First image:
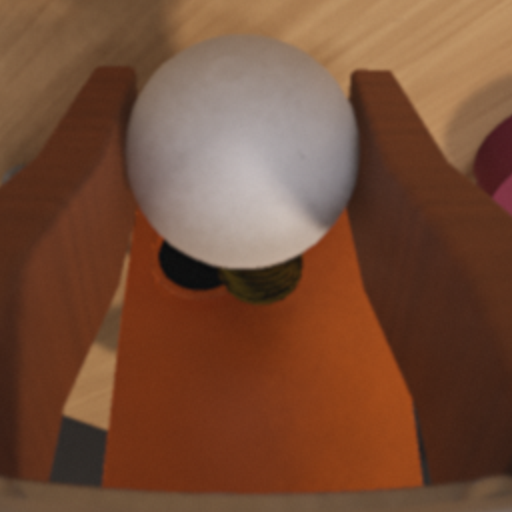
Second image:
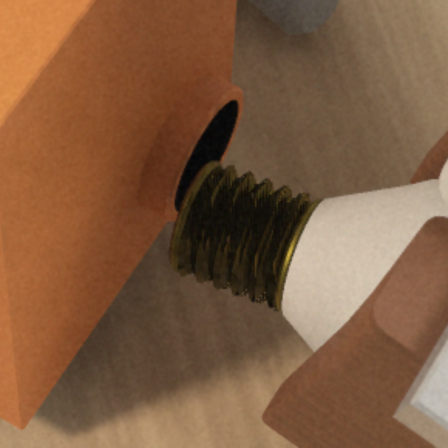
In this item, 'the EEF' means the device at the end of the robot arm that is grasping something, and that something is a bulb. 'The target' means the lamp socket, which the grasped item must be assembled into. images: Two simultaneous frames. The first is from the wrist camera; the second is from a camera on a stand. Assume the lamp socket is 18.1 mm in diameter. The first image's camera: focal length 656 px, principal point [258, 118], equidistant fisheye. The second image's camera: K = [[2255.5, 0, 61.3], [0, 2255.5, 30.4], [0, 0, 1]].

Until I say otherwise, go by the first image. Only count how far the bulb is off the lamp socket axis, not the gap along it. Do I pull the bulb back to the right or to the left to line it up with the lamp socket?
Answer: left

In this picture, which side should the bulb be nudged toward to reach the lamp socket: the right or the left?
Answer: It should be nudged toward the left.

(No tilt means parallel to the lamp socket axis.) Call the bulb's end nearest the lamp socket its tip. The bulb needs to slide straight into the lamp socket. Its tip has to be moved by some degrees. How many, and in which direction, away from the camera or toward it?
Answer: 5 degrees, toward the camera.

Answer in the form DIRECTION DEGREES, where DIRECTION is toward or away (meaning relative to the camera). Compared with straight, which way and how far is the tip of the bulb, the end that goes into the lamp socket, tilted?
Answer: away 5

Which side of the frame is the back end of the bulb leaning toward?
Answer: Left

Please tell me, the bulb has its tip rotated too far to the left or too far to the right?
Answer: Too far to the right.

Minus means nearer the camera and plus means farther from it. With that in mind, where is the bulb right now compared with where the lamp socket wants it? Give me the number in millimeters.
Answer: -7 mm

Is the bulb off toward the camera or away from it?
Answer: toward

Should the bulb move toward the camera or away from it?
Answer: away
